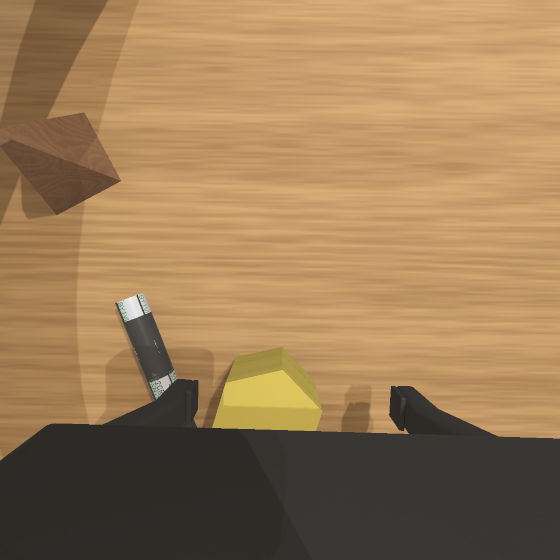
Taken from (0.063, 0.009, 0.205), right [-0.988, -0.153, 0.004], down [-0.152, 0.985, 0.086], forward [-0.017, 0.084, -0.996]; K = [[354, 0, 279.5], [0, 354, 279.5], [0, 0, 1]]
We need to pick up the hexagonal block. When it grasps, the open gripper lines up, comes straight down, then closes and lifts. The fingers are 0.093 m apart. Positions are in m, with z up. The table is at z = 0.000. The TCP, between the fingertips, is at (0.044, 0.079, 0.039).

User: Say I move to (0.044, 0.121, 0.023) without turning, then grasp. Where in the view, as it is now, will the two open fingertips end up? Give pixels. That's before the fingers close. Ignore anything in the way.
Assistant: (195, 457) and (368, 462)

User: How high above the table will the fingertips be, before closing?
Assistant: 0.023 m

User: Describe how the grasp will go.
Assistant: It slips out as the fingers close.

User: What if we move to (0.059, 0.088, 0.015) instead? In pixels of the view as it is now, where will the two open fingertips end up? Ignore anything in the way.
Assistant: (179, 387) and (347, 393)
